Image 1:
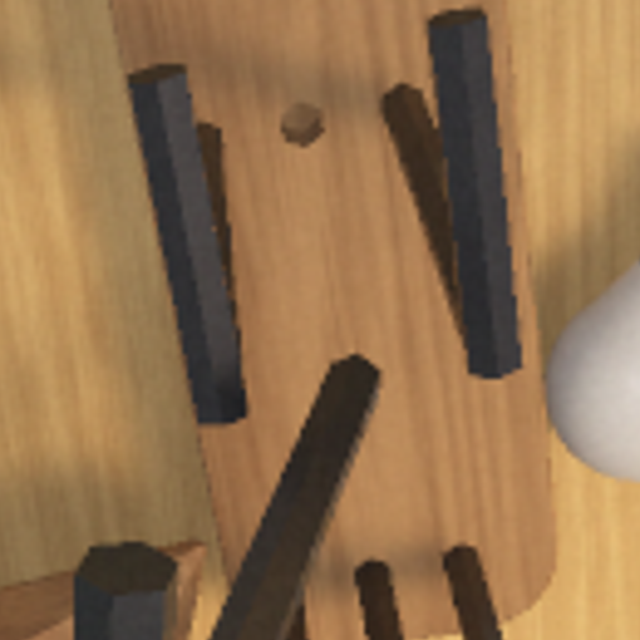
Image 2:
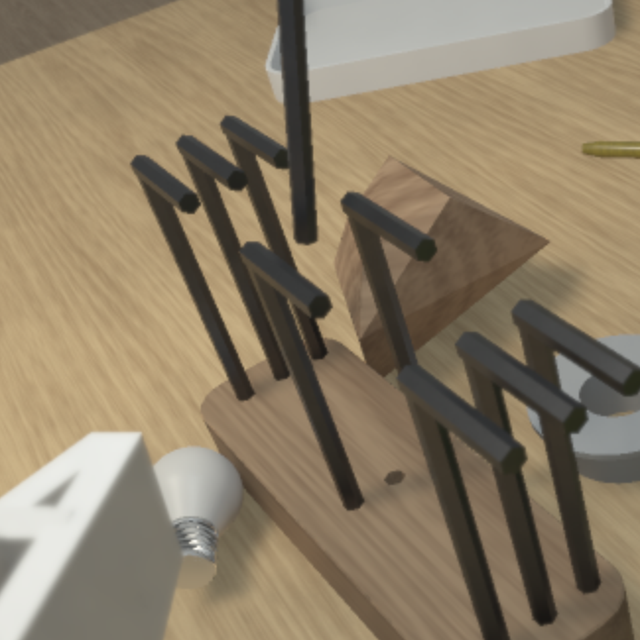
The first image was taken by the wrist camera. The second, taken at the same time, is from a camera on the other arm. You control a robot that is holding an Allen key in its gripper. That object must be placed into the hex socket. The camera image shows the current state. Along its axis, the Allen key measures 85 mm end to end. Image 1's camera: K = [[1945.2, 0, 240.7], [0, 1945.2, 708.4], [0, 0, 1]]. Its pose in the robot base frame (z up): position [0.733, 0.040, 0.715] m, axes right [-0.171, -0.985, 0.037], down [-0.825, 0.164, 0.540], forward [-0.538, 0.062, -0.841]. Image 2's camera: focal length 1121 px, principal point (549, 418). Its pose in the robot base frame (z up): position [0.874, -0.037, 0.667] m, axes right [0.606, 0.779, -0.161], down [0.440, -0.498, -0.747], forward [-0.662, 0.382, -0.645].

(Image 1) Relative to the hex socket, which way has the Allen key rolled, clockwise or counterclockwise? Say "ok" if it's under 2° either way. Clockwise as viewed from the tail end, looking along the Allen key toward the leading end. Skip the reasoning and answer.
Clockwise
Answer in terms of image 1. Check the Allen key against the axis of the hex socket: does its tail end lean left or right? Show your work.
Leading end at (355, 378)
30 mm back along its center line: (290, 537)
If it were straight, that would be at (387, 524)
The difference has a component of 98.1 px left
At about 12.23 px/mm, that's 98.1 / 12.23 = 8.0 mm
Its tail end leans asin(8.0 / 30) = 15° that way, so its leading end points right
Answer: Left
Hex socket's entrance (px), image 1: (302, 124)
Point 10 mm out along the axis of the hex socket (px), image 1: (307, 148)
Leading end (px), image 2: (306, 241)
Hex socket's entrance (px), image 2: (394, 477)
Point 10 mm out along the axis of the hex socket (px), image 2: (385, 449)
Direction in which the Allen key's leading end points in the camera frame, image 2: [-0.05, 0.86, 0.52]
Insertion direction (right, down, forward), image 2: [0.16, 0.75, 0.64]
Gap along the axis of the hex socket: 71.8 mm
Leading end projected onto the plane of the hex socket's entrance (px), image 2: (388, 471)
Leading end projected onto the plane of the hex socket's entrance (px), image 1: (306, 151)
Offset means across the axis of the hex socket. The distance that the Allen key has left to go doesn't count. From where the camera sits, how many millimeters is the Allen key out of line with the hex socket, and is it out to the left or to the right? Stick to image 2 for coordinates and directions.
1.1 mm, to the left
